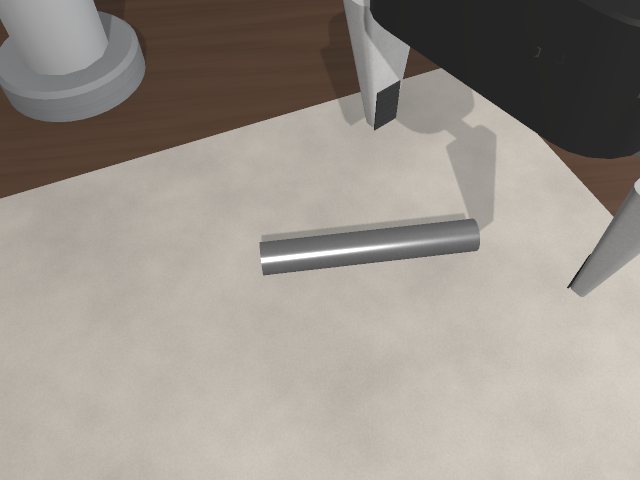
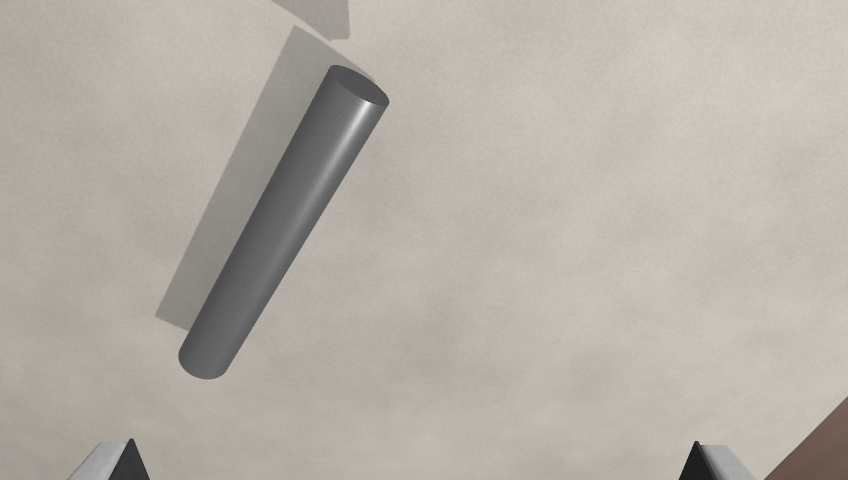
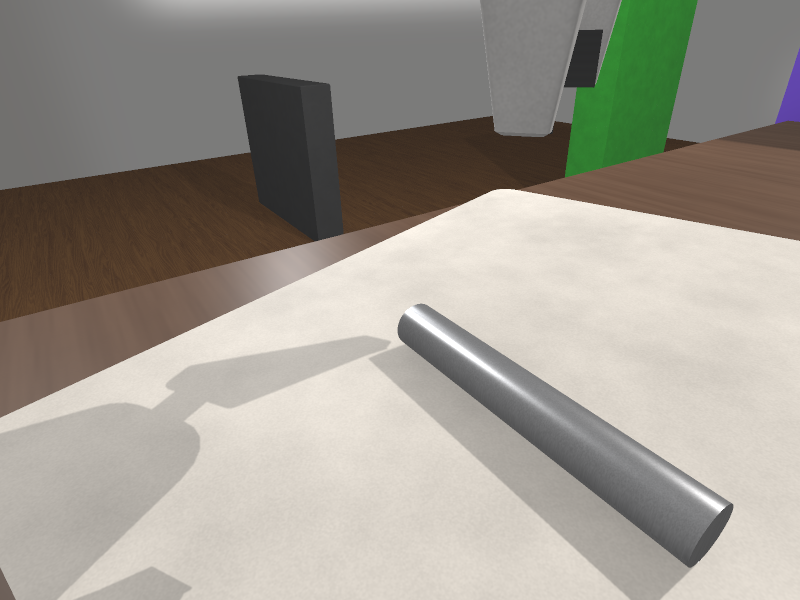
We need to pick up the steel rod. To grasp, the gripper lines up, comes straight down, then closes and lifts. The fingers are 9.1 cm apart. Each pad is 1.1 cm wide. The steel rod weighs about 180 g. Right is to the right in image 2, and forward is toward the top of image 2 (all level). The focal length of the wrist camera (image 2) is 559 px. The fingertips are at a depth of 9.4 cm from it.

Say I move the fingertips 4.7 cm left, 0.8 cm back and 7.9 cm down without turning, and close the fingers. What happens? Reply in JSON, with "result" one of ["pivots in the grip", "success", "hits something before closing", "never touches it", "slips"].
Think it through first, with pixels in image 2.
Open fingertips: [104, 244] and [414, 246]
Their height above the table: 0.5 cm
Way in: clear.
The fingers overlap it by 1.1 cm from their tips.
Width at the pads: 2.5 cm
Once gripped, the pads press on it head-on.
Weight: about 180 g
Center of mass: [270, 242], 0.4 cm horizontally from the middle of where it's gripped
The pads can hold that.
Answer: {"result": "success"}

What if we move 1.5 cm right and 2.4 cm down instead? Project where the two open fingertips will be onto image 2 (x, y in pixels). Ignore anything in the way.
[264, 358] and [710, 361]

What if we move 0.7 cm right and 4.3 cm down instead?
[249, 299] and [640, 302]
